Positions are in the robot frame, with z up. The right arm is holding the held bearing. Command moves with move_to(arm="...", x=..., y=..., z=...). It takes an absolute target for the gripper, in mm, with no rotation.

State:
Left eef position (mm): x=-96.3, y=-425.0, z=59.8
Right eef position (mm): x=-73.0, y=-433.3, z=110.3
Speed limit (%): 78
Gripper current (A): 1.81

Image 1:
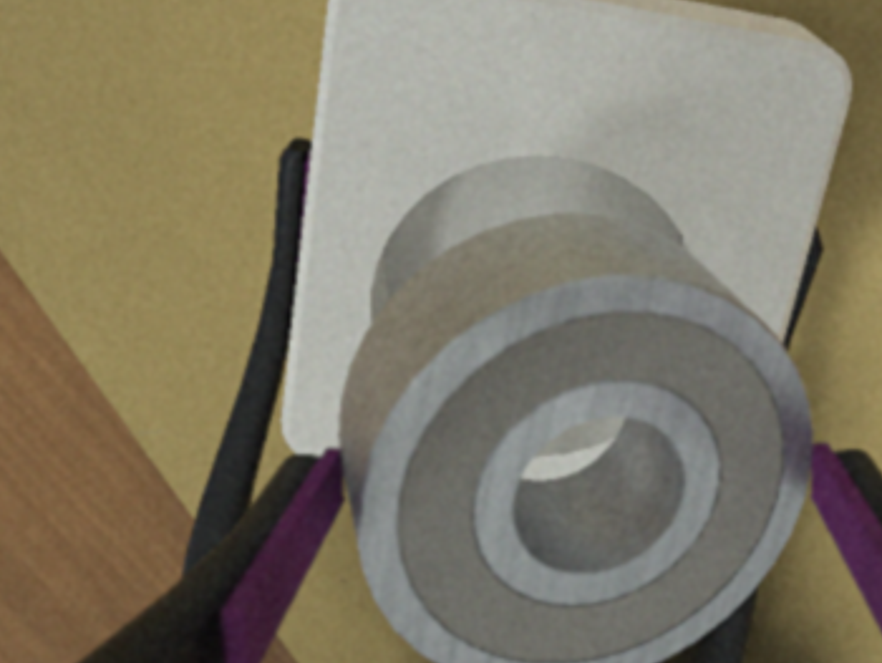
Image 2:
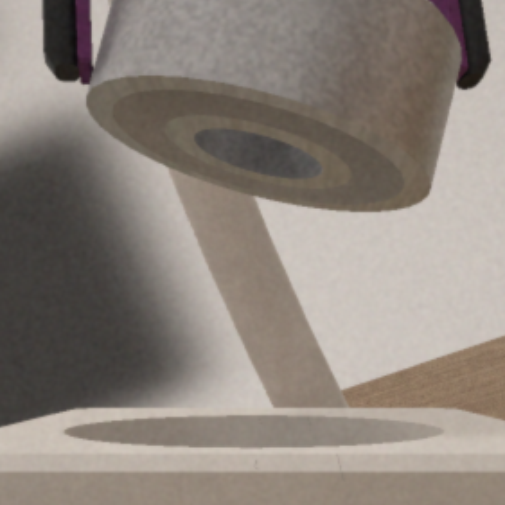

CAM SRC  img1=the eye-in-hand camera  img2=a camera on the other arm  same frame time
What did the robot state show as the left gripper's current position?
x=-96.3, y=-425.0, z=59.8
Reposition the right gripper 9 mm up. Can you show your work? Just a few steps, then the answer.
Now at x=-73.0, y=-433.3, z=110.3
Move by x=0.0, y=0.0, z=9.0
x: -73.0 + 0.0 = -73.0
y: -433.3 + 0.0 = -433.3
z: 110.3 + 9.0 = 119.3
Answer: move_to(arm="right", x=-73.0, y=-433.3, z=119.3)
